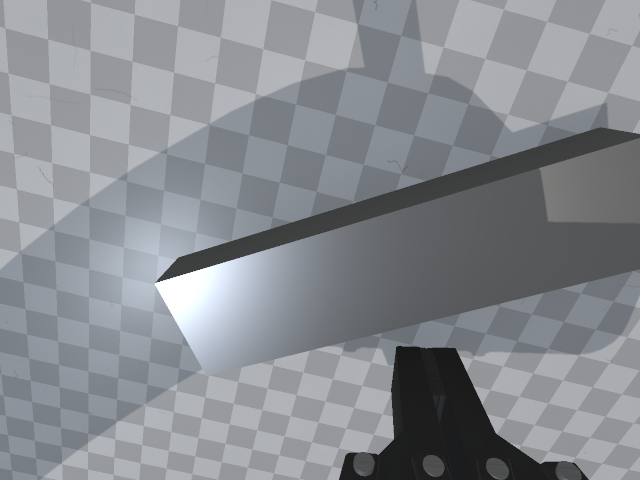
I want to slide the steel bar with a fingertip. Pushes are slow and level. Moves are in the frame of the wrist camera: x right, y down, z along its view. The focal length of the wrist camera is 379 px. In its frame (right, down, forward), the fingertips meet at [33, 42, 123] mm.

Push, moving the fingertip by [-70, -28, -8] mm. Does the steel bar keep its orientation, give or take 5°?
No.

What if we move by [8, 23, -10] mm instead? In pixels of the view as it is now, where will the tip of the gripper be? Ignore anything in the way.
[459, 458]

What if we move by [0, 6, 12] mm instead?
[413, 375]

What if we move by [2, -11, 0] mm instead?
[429, 337]
